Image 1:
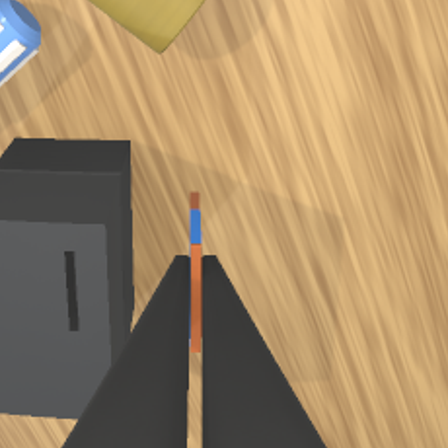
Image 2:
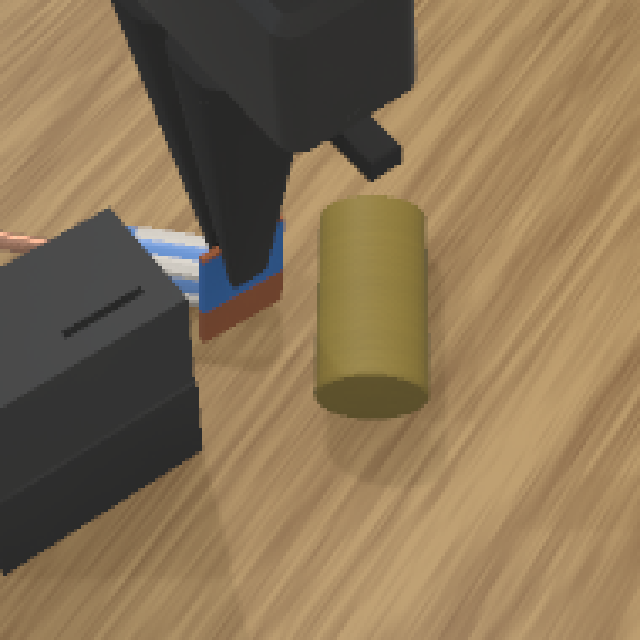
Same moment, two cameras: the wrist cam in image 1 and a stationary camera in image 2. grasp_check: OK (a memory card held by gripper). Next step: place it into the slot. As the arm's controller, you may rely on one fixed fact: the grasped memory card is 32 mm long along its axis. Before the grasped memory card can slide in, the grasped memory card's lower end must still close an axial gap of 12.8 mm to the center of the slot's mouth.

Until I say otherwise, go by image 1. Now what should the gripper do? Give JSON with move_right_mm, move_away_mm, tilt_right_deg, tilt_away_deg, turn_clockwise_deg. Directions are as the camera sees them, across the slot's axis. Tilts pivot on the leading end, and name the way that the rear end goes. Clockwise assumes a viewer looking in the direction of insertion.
{"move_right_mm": -27.3, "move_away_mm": 27.9, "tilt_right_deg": 0, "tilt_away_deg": 3, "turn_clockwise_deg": 0}
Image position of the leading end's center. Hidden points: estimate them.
(194, 239)
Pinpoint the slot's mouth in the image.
(71, 292)
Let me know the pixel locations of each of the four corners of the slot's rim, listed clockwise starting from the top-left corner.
(64, 250), (74, 251), (79, 331), (69, 330)
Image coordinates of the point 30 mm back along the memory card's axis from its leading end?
(195, 296)
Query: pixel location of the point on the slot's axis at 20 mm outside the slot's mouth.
(59, 331)
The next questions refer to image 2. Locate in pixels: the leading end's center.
(241, 318)
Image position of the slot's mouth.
(103, 312)
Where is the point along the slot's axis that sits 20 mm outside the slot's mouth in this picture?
(97, 263)
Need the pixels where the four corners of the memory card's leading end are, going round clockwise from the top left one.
(199, 338), (277, 294), (281, 299), (204, 344)
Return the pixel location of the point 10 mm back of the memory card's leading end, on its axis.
(241, 293)
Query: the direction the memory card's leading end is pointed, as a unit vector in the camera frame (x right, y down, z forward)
[-0.04, 0.78, 0.62]
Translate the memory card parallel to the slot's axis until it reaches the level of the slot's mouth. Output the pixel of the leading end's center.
(242, 349)
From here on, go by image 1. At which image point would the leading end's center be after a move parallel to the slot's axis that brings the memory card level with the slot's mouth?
(194, 217)
